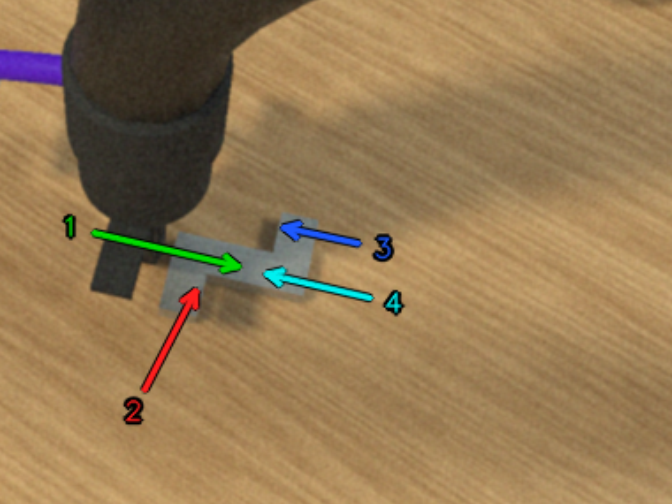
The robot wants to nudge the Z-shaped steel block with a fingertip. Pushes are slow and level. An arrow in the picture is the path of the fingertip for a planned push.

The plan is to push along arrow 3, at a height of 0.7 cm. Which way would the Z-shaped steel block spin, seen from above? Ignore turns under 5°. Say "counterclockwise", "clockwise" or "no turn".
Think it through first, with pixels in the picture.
The push goes from (358, 243) to (284, 227).
In the picture, it goes mostly left.
The center of mass is at (239, 267).
The push's line passes above the center of mass.
Pushing left, above the center of mass, turns it counterclockwise.
Answer: counterclockwise
